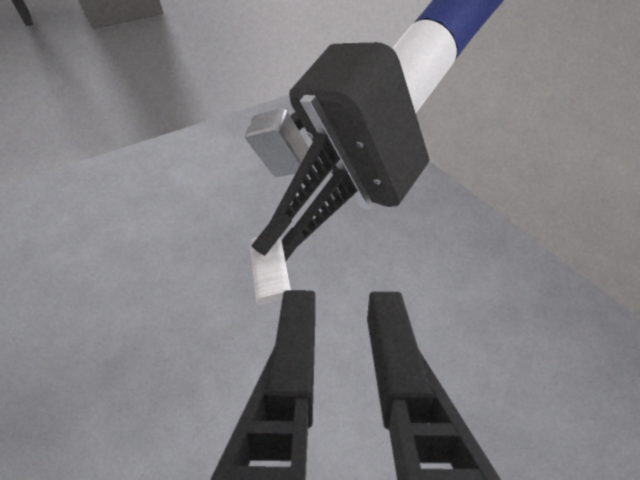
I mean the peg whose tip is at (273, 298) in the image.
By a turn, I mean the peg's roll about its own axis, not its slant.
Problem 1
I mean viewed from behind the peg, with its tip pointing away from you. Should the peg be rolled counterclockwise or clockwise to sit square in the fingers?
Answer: clockwise
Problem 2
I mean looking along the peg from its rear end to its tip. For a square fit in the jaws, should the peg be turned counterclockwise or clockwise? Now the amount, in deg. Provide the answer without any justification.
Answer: clockwise, 18°
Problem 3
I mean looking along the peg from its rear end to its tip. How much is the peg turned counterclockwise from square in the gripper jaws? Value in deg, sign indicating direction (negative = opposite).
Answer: 18
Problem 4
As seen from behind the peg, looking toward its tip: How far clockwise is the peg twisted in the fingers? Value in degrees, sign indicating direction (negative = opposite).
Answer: -18
